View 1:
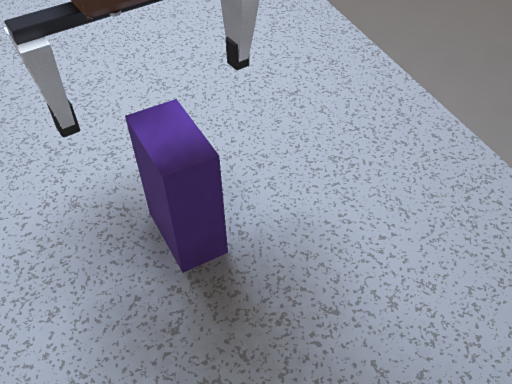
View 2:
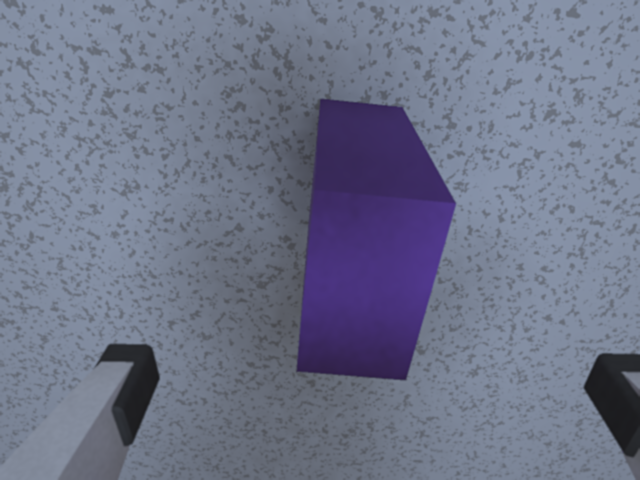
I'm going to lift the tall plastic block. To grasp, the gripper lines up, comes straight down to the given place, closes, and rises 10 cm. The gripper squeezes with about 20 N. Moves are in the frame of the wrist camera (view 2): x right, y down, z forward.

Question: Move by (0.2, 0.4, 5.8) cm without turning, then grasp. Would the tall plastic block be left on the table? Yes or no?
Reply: No
